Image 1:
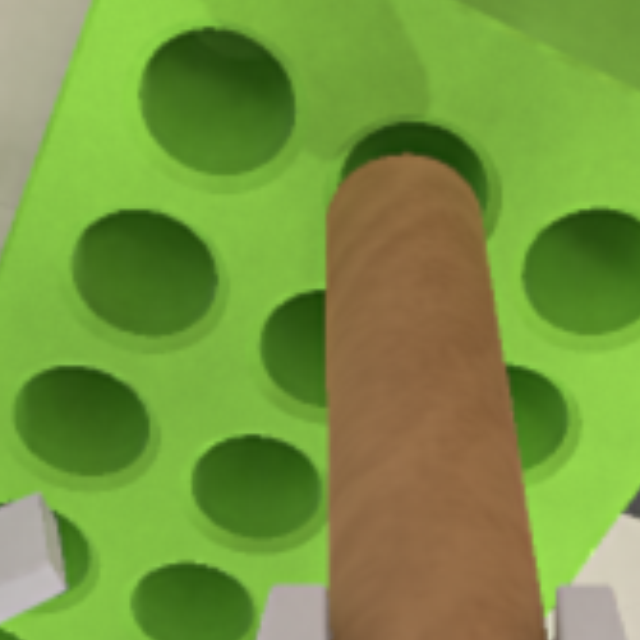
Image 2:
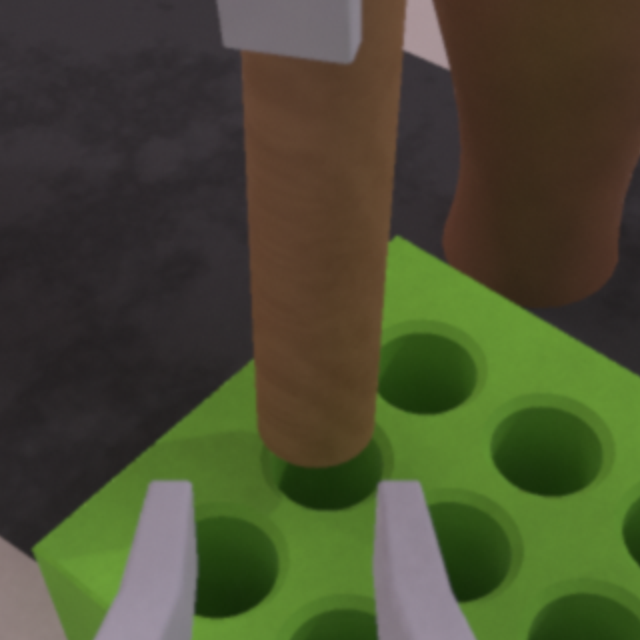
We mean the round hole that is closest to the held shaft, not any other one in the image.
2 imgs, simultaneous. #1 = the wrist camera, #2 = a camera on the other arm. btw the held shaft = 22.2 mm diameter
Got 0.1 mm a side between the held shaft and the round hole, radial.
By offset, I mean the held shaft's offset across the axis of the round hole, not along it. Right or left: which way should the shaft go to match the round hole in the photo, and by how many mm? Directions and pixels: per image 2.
Right, 2.2 mm
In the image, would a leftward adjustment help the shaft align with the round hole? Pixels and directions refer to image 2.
No
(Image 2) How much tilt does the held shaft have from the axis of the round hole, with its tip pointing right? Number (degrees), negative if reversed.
-1
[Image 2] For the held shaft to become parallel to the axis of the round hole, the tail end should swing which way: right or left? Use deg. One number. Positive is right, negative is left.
-1
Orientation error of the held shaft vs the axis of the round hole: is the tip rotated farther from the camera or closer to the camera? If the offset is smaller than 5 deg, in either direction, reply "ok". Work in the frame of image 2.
ok
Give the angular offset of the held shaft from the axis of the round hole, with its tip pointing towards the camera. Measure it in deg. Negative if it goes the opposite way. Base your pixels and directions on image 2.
+3
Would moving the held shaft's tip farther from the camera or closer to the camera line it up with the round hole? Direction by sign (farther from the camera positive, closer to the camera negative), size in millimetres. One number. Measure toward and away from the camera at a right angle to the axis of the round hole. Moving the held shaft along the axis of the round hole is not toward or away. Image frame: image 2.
+0.5
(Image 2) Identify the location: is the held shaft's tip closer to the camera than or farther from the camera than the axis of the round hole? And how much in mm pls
0.5 mm closer
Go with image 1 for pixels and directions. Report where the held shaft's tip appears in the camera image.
x=404, y=227
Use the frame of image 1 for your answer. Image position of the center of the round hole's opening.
x=413, y=198
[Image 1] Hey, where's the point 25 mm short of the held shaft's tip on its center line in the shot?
x=411, y=321
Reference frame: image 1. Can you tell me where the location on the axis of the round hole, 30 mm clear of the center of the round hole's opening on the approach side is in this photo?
x=410, y=303
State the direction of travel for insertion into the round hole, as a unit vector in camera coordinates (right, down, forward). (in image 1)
[-0.01, -0.66, 0.75]
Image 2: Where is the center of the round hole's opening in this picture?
x=327, y=458
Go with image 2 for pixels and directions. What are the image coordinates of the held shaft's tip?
x=315, y=421
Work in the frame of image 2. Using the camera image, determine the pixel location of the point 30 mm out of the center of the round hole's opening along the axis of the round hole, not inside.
x=327, y=358
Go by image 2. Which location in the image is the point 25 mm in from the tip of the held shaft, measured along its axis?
x=317, y=326
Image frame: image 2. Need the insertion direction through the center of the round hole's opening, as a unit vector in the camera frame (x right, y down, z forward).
[0.02, 0.57, 0.82]
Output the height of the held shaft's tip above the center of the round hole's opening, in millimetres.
12.6
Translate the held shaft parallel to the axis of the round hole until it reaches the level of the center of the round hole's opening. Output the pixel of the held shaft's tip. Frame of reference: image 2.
x=316, y=460
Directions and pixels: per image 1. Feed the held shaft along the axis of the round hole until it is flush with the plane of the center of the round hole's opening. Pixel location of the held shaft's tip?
x=405, y=186
